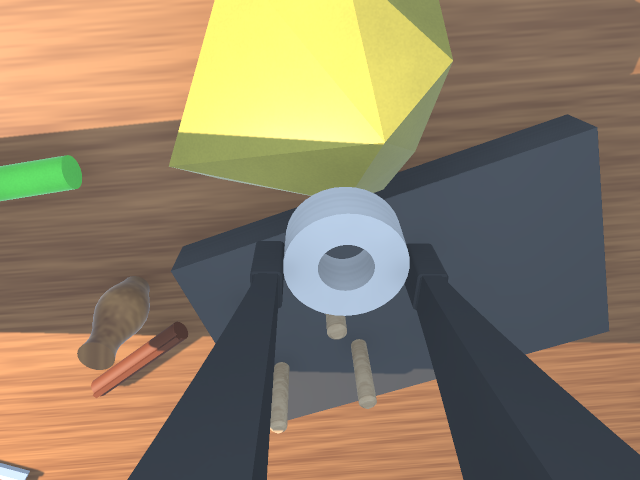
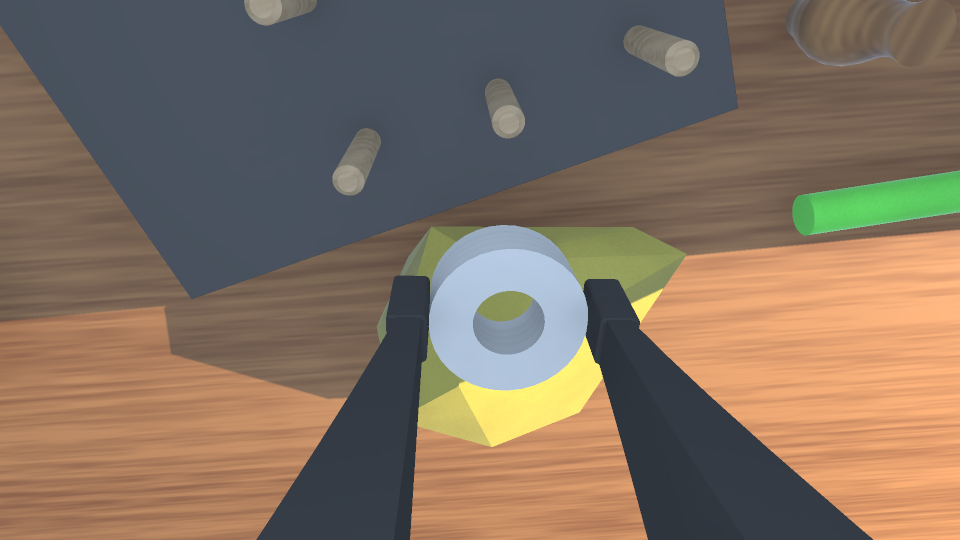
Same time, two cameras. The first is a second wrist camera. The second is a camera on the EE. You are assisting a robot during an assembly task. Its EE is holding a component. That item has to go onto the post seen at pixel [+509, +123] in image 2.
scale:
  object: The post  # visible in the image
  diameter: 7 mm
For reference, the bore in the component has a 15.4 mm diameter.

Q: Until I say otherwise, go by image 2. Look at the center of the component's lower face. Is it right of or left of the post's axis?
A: Left
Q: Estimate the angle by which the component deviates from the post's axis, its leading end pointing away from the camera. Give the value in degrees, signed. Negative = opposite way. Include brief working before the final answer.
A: Leading end at (502, 292)
10 mm back along its center line: (506, 312)
If it were straight, that would be at (505, 315)
The difference has a component of 2.9 px towards the camera
At about 3.82 px/mm, that's 2.9 / 3.82 = 0.8 mm
Its tail end leans asin(0.8 / 10) = 5° that way, so its leading end points away from the camera
Final answer: 5
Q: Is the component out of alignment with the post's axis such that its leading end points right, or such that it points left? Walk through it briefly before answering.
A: Leading end at (502, 292)
10 mm back along its center line: (506, 312)
If it were straight, that would be at (505, 315)
The difference has a component of 1.6 px right
At about 4.52 px/mm, that's 1.6 / 4.52 = 0.4 mm
Its tail end leans asin(0.4 / 10) = 2° that way, so its leading end points left
Final answer: Left
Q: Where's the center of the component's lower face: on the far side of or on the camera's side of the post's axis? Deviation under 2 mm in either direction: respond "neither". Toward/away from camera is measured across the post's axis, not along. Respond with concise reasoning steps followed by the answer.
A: Image 2: leading end at (502, 292), post at (509, 123)
Image 1: leading end at (343, 237), post at (337, 334)
Let g be the gap along the axis, d the offset away from image 2's camera, and s the offset to the right in image 2
s ≈ -9.2 mm
In image 2 it looks 35.9 mm out along the axis: 0.25 g + 0.96 d + 0.14 s = 35.9
In image 1 it looks -27.8 mm out along the axis: 0.65 g - 0.76 d + 0.09 s = -27.8
Solving: g = 2.9 mm, d = 38.0 mm
Final answer: Far side
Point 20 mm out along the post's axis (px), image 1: (341, 377)
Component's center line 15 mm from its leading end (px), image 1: (346, 268)
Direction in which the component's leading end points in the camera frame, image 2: [-0.05, -0.40, 0.92]
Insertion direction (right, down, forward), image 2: [-0.03, -0.47, 0.88]
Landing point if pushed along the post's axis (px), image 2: (501, 286)
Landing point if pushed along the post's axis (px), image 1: (342, 233)
